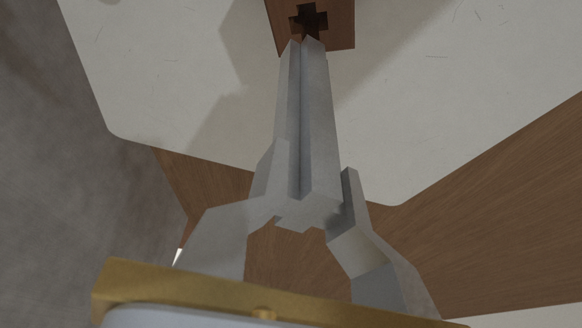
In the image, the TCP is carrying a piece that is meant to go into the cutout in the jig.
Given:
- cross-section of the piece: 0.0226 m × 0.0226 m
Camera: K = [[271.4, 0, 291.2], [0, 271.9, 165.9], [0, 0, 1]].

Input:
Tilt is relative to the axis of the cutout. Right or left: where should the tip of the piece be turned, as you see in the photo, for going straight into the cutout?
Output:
right
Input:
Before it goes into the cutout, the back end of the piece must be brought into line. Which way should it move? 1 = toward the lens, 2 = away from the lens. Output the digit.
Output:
2
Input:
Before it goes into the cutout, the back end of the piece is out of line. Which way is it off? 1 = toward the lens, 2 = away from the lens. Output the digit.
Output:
1
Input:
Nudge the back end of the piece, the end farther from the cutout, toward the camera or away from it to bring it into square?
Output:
Away from it
